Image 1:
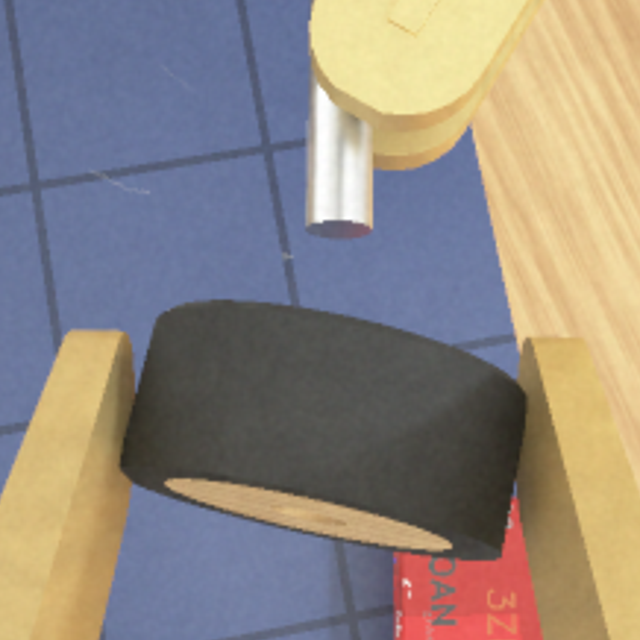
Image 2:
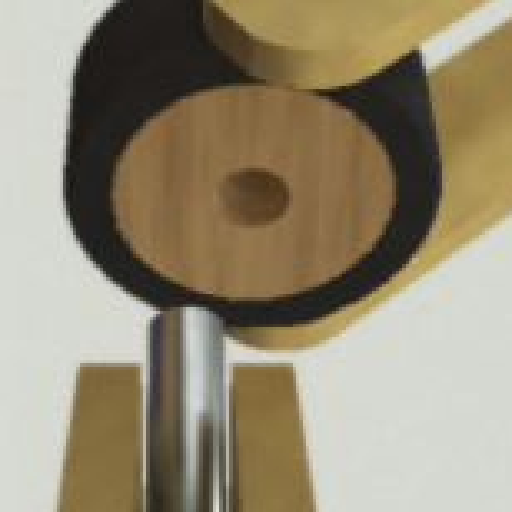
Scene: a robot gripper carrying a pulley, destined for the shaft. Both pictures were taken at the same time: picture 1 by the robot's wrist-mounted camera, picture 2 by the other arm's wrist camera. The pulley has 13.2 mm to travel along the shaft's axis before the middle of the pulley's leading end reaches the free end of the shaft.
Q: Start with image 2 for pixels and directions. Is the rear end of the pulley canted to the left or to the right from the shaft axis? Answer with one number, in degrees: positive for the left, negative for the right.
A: 0
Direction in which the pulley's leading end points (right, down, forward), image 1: [0.21, -0.93, 0.31]
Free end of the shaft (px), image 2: [186, 328]
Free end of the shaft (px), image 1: [338, 229]
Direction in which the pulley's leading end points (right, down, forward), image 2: [-0.01, 0.67, -0.74]
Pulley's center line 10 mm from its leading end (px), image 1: [317, 472]
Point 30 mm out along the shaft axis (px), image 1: [334, 563]
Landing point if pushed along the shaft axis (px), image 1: [345, 211]
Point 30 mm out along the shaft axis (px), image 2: [186, 59]
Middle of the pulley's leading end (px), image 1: [343, 358]

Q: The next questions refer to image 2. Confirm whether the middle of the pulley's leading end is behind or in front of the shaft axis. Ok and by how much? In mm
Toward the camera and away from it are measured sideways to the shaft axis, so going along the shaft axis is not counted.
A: 0 mm
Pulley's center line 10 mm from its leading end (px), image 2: [249, 128]
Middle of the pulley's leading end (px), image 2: [252, 198]
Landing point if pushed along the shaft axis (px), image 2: [256, 325]

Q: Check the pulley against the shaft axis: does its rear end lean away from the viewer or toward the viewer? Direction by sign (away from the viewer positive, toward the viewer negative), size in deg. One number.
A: 12

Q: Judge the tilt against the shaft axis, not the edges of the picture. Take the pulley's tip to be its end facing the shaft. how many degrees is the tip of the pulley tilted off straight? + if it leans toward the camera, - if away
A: +12°
